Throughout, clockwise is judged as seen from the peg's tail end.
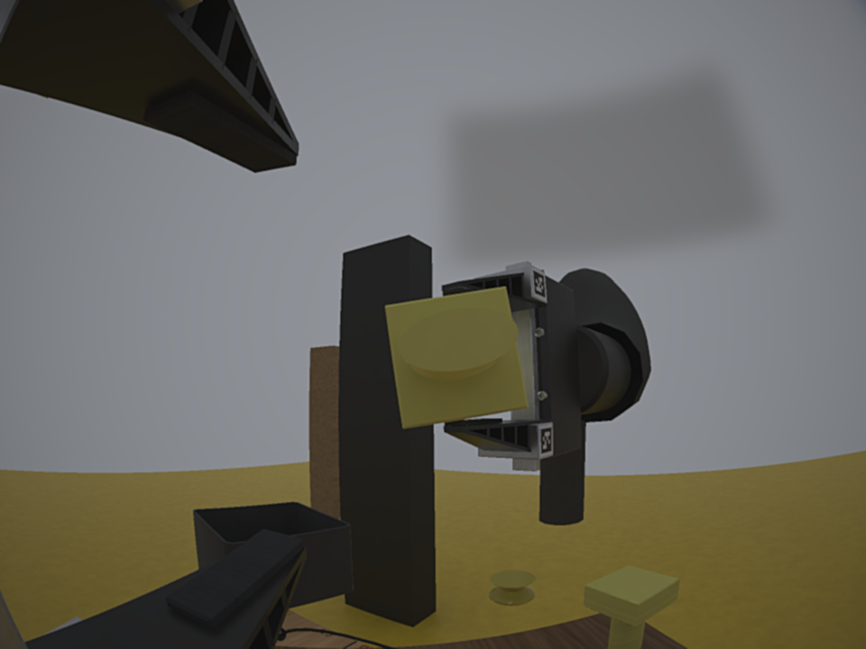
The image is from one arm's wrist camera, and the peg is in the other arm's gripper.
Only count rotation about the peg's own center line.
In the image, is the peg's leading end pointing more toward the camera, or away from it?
toward

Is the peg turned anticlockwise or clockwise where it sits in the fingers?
clockwise

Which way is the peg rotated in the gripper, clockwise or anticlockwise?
clockwise
